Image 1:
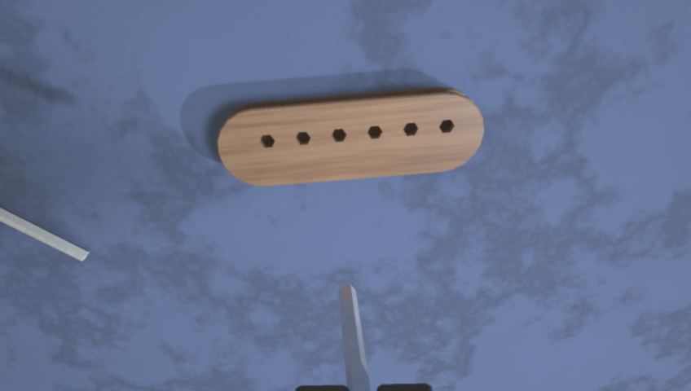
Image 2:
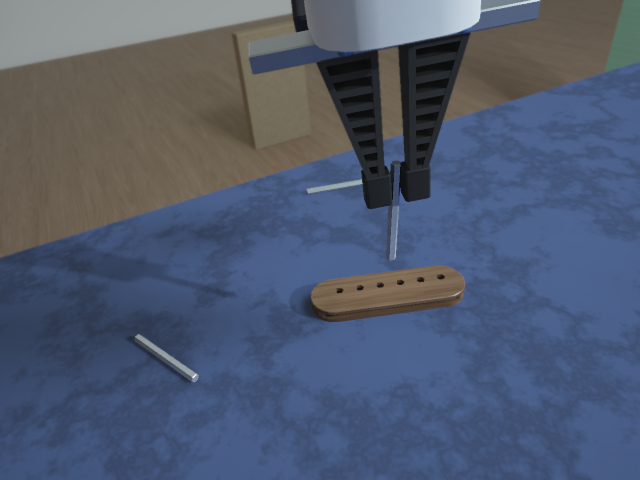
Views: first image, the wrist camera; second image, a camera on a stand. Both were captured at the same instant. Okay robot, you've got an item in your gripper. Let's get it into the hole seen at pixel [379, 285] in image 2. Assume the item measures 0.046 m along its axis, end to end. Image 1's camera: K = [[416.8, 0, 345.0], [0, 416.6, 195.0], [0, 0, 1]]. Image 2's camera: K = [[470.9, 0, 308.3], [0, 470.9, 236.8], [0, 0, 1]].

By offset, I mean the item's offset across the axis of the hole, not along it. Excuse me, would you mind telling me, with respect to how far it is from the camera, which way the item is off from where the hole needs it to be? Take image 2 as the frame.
Too near the camera
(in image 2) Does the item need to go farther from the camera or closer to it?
Farther from the camera, by 26.5 mm.
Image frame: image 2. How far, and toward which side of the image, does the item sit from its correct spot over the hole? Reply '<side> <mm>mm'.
right 5.2mm
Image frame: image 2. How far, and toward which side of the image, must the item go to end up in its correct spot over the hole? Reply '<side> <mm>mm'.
left 5.2mm
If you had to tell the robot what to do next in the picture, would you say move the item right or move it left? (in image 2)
I'd say move it left.
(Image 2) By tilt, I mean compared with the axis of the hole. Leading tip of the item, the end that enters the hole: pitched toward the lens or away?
Toward the lens
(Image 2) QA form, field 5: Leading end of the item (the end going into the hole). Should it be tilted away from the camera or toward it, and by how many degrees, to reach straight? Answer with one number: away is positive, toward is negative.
2°
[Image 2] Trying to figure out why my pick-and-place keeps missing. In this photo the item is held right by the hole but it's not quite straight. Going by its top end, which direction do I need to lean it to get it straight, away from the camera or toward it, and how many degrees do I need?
Toward the camera, 2°
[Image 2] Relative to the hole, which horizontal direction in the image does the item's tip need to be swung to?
Right
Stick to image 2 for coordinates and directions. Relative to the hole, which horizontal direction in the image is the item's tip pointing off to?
Left
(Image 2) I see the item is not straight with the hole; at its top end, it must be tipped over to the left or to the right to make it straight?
It must be tipped to the left.
